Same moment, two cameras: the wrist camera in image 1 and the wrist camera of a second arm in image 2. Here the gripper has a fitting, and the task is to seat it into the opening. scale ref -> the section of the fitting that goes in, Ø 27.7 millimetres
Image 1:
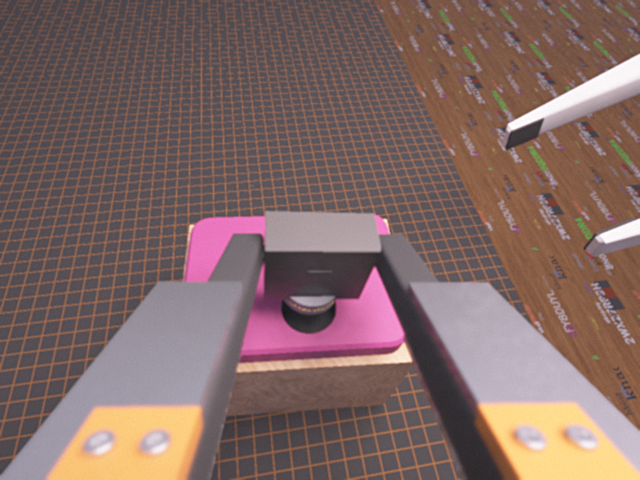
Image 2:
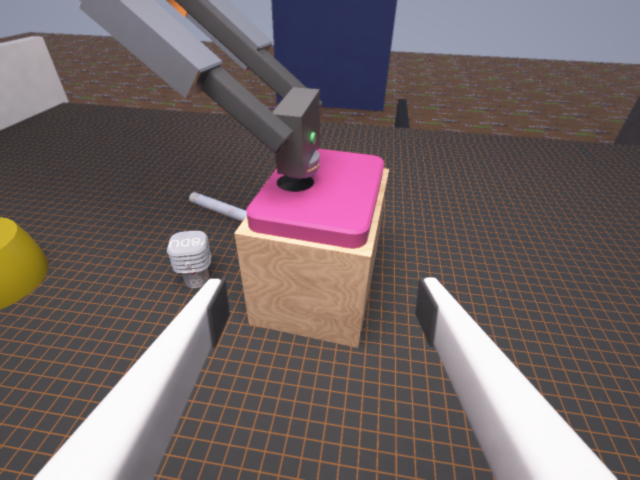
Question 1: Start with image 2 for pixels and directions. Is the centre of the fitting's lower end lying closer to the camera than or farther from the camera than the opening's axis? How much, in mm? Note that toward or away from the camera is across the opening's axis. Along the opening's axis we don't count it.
1.2 mm closer

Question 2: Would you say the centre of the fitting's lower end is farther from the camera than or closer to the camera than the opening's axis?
Closer

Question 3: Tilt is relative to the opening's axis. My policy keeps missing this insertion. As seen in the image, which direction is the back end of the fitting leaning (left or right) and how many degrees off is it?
Left, 2 degrees

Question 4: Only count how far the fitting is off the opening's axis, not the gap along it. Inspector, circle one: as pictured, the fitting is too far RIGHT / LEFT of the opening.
Right

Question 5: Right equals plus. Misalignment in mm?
3.8 mm

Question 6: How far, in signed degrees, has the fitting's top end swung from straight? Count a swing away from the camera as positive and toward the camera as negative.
-4°

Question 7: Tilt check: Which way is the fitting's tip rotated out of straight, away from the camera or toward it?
The tip is rotated 4° away from the camera.
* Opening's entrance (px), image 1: (308, 307)
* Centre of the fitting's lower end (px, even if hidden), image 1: (309, 289)
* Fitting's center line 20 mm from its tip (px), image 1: (314, 268)
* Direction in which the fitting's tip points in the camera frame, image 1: [-0.13, 0.56, 0.82]
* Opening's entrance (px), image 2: (295, 182)
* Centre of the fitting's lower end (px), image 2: (300, 168)
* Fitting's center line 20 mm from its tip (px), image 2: (298, 142)
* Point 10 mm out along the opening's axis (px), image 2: (295, 169)
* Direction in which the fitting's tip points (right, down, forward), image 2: [0.01, 0.74, 0.67]
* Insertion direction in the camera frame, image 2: [-0.02, 0.79, 0.62]
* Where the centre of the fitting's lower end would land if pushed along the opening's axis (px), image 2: (300, 182)
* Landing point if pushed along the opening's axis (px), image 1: (308, 300)

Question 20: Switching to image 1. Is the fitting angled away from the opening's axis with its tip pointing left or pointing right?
Left

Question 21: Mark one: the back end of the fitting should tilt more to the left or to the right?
left
